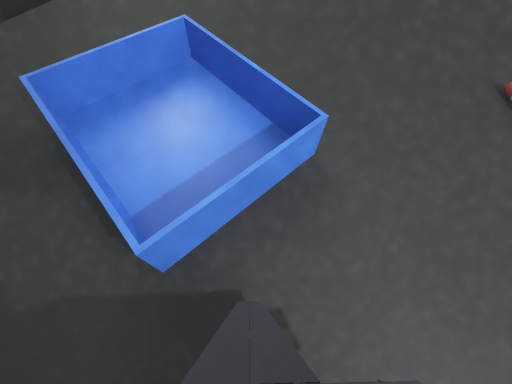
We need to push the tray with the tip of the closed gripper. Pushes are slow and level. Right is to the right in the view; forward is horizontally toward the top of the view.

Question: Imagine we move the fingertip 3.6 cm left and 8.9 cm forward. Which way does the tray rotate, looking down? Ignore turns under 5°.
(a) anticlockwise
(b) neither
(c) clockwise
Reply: b

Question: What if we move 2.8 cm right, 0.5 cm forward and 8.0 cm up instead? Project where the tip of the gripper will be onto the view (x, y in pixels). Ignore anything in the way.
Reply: (336, 267)

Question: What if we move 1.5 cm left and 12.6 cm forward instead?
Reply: (233, 141)
